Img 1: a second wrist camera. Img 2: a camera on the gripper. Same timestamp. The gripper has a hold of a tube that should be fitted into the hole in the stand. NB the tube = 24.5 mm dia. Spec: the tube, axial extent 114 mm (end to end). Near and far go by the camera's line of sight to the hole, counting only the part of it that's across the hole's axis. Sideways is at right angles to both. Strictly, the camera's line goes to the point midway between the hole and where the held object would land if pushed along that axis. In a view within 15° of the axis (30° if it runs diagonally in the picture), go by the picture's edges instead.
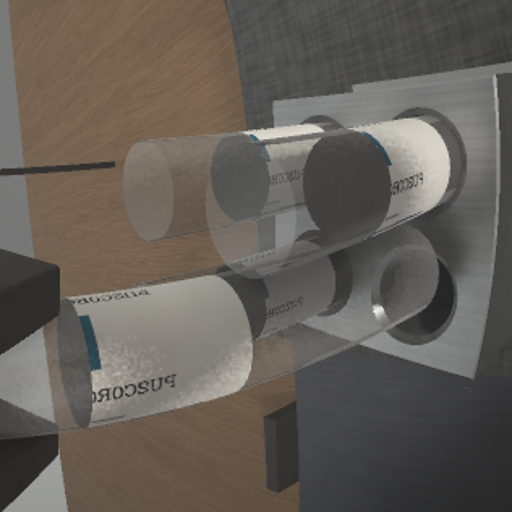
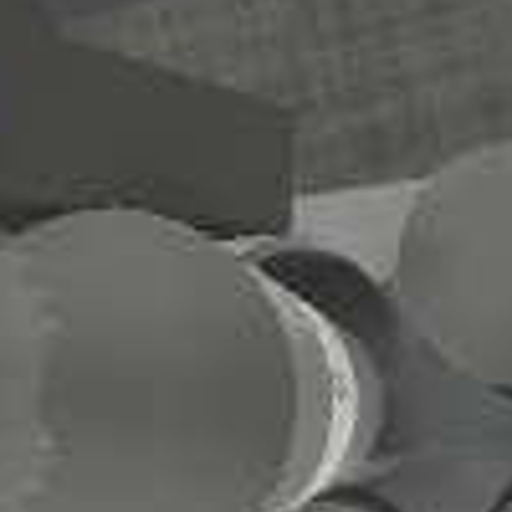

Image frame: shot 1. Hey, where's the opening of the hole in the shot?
[411, 295]
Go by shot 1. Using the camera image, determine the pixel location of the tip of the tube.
[403, 269]
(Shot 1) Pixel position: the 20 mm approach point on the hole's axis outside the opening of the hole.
[371, 321]
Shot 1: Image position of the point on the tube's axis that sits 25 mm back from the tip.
[337, 297]
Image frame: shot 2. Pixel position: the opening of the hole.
[301, 334]
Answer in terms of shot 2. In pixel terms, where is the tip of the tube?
[294, 403]
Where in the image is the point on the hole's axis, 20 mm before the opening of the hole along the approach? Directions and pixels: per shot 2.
[268, 328]
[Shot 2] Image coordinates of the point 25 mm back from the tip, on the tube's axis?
[272, 402]
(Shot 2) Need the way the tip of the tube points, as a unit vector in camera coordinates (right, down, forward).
[0.09, 0.02, 1.00]
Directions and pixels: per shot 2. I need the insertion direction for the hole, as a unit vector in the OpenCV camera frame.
[0.20, 0.01, 0.98]
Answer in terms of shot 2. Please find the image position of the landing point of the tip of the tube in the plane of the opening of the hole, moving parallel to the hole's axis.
[305, 403]
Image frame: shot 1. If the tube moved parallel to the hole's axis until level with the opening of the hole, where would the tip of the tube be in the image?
[416, 261]
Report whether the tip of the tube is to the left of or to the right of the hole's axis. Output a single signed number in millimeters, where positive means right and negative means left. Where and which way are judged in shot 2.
1
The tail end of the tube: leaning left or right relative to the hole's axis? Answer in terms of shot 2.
right
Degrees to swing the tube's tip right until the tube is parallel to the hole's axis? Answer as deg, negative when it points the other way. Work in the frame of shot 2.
7
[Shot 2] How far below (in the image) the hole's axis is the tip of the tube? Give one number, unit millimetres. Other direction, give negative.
10
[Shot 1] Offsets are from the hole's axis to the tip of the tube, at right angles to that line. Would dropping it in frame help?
Yes
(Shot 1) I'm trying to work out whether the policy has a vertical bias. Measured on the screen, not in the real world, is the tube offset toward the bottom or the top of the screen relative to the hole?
Top
